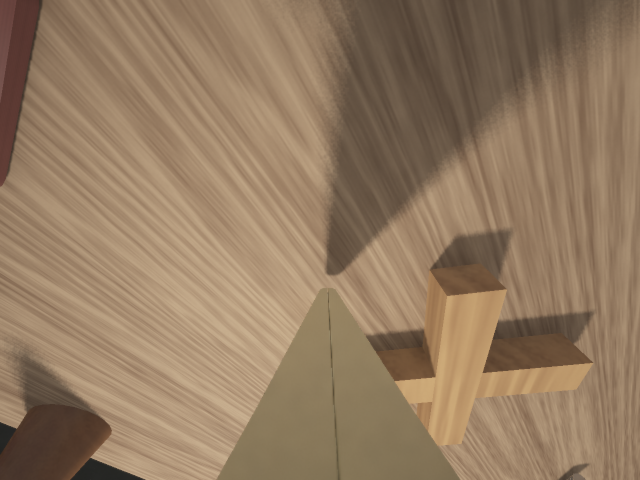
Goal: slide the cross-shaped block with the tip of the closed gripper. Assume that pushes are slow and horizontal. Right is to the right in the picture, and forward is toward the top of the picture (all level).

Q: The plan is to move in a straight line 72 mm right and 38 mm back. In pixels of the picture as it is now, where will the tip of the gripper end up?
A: (474, 351)

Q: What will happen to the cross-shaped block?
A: It slides, and turns clockwise by about 25° (seen from above).

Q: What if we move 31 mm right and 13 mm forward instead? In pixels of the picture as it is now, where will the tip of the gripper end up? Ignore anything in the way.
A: (410, 264)
